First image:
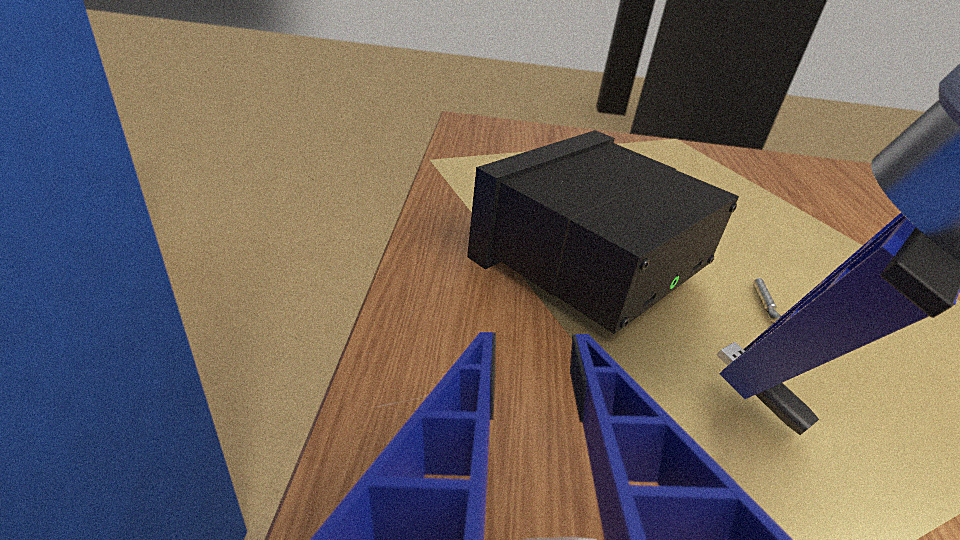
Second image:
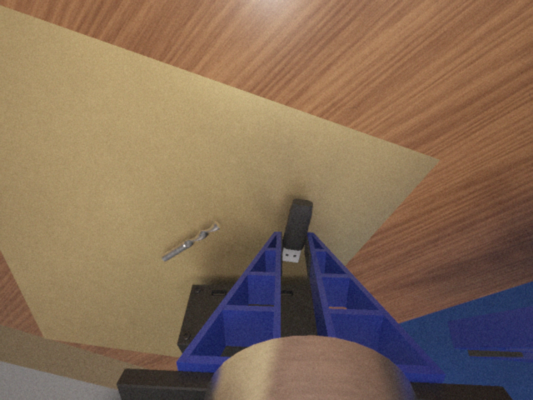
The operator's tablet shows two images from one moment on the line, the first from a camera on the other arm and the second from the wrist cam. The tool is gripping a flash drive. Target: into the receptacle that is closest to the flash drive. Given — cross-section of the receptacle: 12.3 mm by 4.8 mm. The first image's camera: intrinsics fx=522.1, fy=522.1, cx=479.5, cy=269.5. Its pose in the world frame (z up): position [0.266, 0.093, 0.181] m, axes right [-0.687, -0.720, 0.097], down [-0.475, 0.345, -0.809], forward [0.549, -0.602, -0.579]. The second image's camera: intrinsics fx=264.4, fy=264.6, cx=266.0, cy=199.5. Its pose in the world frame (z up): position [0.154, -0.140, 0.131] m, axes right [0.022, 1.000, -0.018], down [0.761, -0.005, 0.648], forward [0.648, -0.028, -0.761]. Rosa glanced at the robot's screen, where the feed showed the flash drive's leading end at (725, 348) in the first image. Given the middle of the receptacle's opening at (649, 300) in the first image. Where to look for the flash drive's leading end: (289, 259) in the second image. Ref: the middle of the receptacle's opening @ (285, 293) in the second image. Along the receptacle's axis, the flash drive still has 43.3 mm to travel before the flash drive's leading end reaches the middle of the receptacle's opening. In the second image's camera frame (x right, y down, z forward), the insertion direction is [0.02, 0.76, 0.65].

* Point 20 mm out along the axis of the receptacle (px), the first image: (683, 320)
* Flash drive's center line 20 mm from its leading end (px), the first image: (759, 380)
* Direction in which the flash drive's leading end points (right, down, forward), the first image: [-0.54, -0.66, 0.52]
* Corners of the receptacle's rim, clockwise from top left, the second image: (277, 290), (292, 290), (293, 295), (277, 295)
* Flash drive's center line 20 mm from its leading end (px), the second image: (294, 236)
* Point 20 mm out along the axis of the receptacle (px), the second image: (285, 278)
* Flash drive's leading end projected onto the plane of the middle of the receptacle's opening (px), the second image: (287, 292)
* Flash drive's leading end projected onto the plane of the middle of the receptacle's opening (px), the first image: (647, 302)
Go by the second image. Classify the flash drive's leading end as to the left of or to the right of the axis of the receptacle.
Right
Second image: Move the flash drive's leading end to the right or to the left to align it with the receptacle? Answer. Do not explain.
Left
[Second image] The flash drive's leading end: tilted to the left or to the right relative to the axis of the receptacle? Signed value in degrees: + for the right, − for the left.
-8
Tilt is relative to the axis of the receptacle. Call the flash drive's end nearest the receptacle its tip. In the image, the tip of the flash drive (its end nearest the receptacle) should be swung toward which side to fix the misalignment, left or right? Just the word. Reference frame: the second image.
right
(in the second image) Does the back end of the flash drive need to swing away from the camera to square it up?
No
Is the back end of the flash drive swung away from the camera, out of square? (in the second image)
Yes
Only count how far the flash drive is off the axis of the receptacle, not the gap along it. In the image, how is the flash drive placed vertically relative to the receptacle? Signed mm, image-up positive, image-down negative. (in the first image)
-1 mm
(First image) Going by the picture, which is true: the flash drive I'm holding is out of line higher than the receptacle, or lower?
lower
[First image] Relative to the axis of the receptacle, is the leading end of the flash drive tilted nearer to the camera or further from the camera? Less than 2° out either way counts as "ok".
ok
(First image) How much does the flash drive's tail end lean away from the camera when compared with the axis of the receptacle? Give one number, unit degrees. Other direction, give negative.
-1
